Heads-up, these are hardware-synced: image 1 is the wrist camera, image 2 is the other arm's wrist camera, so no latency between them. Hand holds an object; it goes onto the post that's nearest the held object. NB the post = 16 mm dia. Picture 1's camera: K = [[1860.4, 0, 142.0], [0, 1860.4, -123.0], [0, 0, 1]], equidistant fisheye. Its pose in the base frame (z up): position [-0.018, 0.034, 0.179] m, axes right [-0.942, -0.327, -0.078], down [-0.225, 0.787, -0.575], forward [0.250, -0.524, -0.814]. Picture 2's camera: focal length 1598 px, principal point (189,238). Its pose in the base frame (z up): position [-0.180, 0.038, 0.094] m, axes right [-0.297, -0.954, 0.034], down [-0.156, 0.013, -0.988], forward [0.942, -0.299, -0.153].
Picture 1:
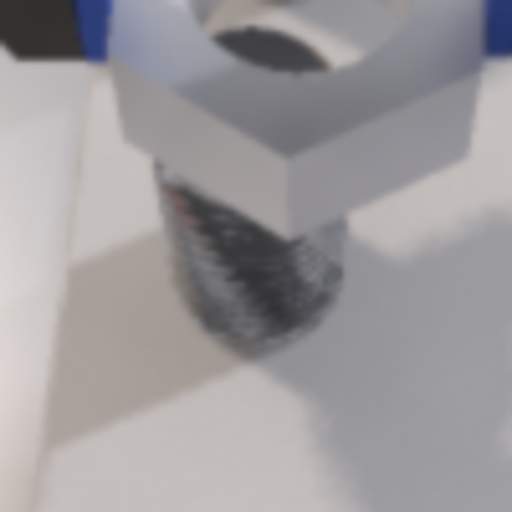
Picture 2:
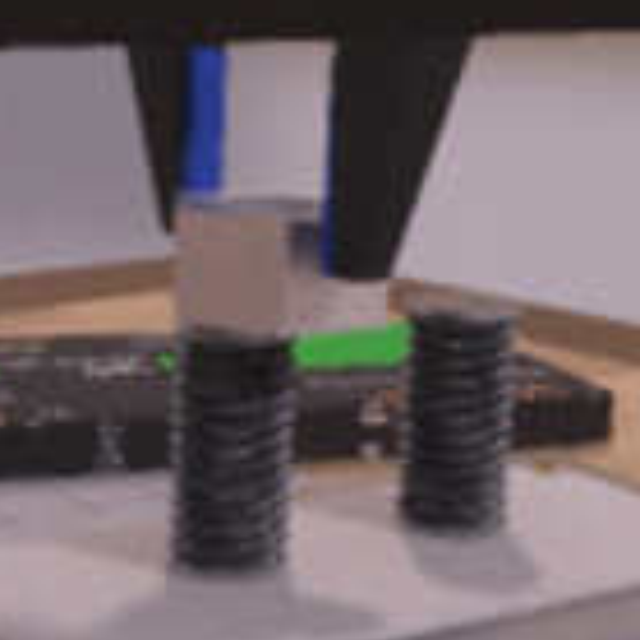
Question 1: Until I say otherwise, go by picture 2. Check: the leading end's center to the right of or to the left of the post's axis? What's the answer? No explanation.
right
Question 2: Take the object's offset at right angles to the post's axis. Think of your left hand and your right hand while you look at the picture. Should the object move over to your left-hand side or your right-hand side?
It should move over to the left-hand side.
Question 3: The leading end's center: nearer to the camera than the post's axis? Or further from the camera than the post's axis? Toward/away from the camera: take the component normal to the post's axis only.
nearer
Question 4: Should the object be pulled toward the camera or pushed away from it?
pushed
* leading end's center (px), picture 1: (301,65)
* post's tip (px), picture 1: (247,110)
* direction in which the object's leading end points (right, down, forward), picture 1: [0.08, 0.57, 0.81]
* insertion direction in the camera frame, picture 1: [0.08, 0.57, 0.81]
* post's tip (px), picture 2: (236,322)
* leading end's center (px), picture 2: (275,312)
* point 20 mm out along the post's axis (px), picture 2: (242,163)
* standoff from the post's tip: 0.0017 m
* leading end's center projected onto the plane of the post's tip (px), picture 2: (275,326)
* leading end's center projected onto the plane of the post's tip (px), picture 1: (301,76)
